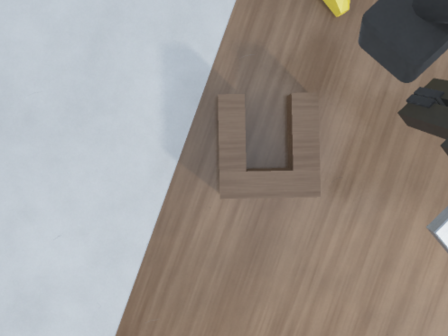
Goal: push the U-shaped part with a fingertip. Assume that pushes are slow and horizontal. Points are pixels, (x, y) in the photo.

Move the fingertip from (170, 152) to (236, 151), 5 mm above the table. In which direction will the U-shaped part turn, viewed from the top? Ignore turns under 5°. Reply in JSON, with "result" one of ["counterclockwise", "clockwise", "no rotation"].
{"result": "no rotation"}
